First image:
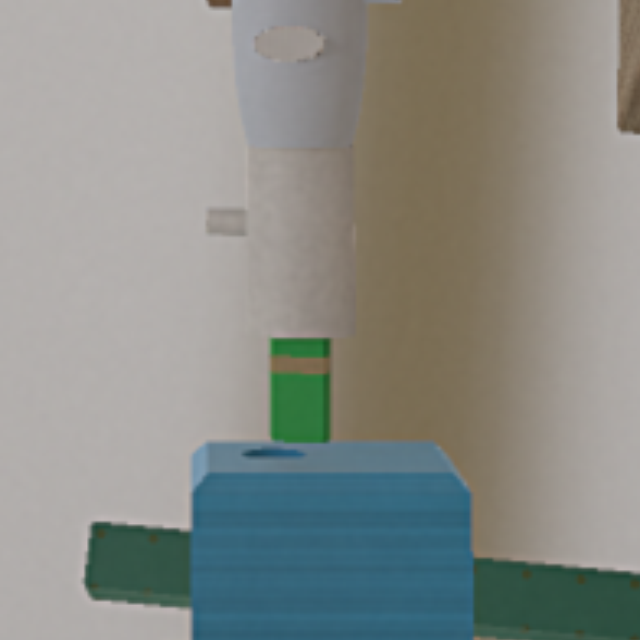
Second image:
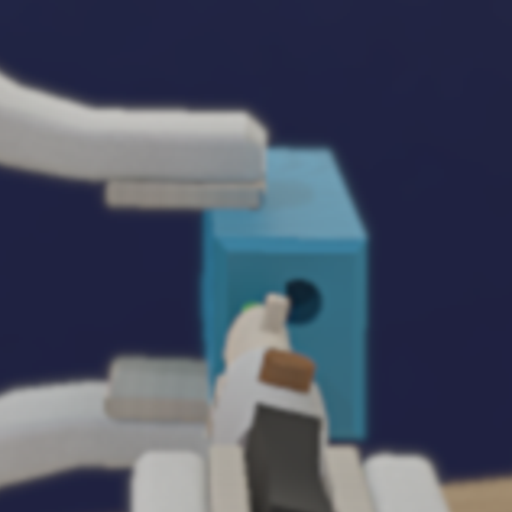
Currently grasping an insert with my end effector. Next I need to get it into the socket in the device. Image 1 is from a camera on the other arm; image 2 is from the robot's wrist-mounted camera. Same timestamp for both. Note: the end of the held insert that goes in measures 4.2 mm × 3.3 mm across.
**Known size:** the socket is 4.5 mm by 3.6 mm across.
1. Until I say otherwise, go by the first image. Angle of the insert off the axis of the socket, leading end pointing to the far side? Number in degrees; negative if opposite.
0

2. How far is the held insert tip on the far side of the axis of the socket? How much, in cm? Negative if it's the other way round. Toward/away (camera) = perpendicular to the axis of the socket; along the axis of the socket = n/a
-0.4

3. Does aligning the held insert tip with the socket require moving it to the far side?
Yes

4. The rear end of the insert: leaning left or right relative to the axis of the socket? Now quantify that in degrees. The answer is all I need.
0 deg

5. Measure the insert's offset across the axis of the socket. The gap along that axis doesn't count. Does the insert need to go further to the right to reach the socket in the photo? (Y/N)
N

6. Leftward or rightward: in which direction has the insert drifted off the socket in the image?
Rightward

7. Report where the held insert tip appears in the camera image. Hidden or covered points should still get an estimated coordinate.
[300, 439]

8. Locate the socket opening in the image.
[273, 454]

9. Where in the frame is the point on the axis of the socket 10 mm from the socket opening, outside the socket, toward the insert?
[273, 311]

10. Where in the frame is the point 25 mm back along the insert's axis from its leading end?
[299, 73]

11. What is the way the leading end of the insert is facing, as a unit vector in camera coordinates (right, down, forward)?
[0.00, 1.00, -0.06]

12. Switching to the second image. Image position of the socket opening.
[298, 302]

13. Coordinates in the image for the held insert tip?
[252, 325]

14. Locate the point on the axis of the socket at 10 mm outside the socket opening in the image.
[306, 332]

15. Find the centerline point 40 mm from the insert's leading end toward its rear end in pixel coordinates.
[276, 475]

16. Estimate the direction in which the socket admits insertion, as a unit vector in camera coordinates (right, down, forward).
[0.02, -0.02, 1.00]

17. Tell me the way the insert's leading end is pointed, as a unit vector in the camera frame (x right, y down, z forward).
[0.02, -0.02, 1.00]

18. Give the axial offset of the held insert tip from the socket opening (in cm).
0.2 cm

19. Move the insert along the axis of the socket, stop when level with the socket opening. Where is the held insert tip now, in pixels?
[251, 320]

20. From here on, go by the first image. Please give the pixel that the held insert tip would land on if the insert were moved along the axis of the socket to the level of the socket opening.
[300, 465]
